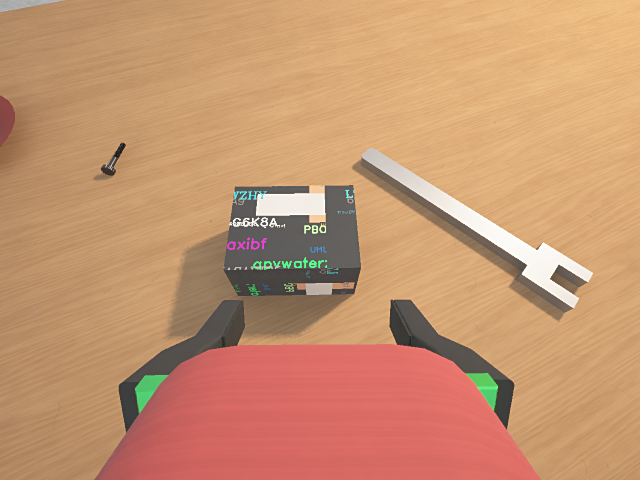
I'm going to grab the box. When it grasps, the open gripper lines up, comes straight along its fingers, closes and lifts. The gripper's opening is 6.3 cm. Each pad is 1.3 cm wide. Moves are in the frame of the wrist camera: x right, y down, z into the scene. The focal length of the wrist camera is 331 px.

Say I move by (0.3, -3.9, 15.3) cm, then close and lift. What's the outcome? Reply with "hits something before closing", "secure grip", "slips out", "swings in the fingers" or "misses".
hits something before closing

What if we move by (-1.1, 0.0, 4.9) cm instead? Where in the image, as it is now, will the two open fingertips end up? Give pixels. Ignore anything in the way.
(245, 294) and (353, 294)

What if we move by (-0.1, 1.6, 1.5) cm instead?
(248, 339) and (380, 338)
